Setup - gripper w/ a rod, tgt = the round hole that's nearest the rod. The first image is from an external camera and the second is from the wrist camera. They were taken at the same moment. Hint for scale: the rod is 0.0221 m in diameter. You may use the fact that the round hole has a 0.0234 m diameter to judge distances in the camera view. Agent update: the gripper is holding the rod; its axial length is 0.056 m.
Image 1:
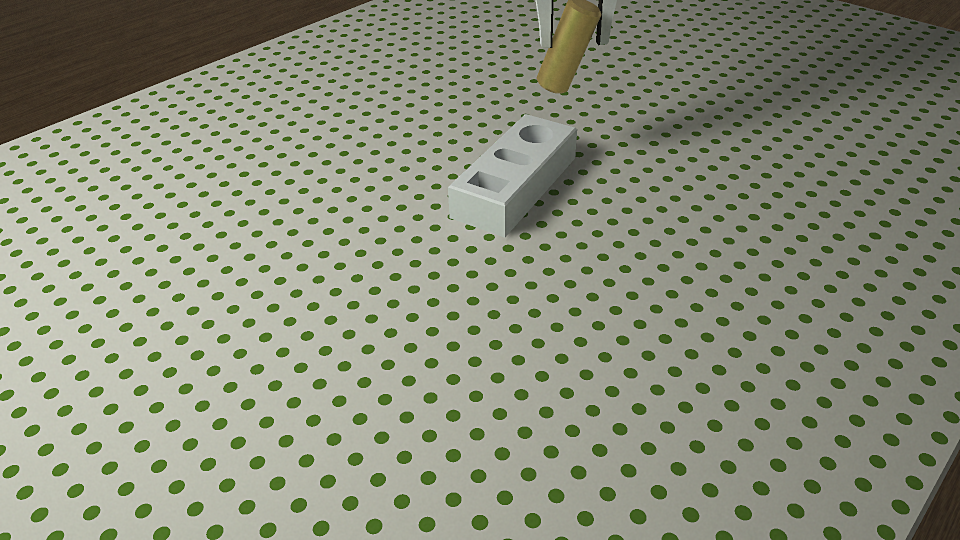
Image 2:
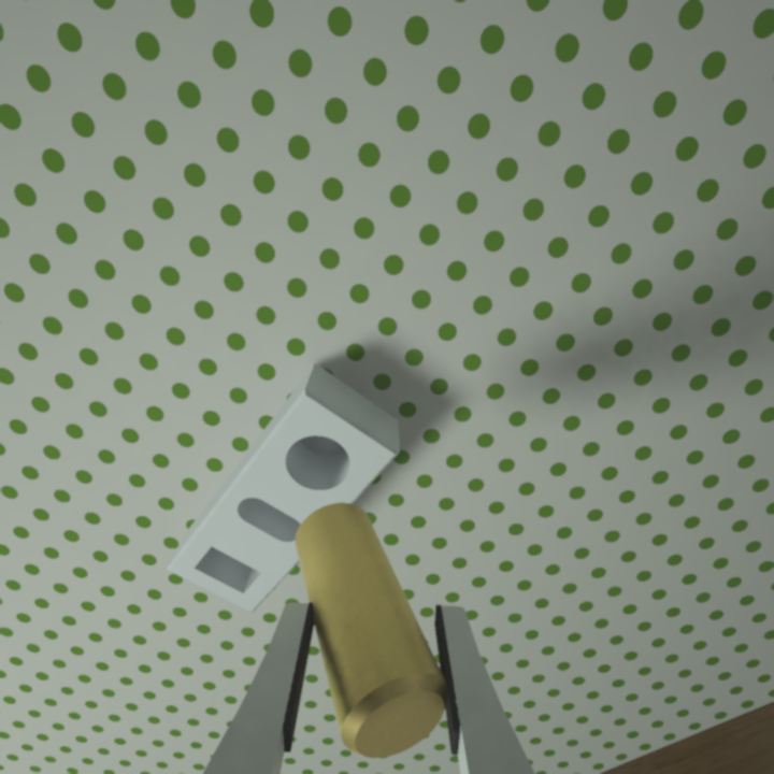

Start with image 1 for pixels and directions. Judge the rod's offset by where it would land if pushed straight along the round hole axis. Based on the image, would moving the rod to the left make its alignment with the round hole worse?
No
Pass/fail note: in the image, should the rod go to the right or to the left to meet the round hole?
To the left
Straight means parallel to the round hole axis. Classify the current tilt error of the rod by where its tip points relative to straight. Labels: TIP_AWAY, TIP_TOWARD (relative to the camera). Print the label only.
TIP_TOWARD
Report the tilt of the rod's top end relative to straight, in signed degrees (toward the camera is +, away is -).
-3°
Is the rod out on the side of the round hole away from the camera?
Yes
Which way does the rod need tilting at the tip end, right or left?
Right
